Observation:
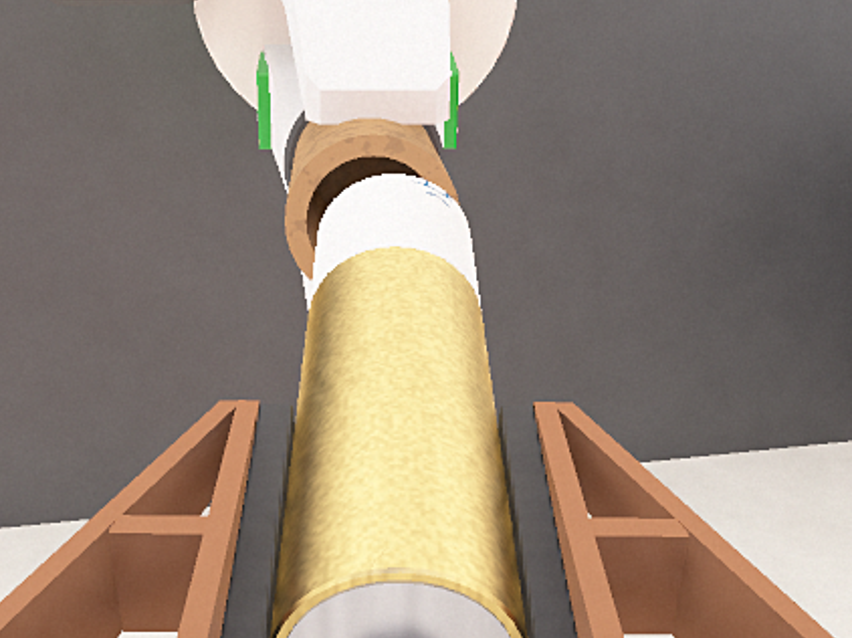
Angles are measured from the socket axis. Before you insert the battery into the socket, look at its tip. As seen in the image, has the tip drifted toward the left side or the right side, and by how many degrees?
The right side, 3 degrees
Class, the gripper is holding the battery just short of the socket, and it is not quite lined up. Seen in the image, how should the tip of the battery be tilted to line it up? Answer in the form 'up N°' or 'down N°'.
down 13°
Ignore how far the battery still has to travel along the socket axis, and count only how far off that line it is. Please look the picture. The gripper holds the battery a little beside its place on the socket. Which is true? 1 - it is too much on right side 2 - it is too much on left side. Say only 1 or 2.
1
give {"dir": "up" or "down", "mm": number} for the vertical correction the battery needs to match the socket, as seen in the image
{"dir": "down", "mm": 3.0}
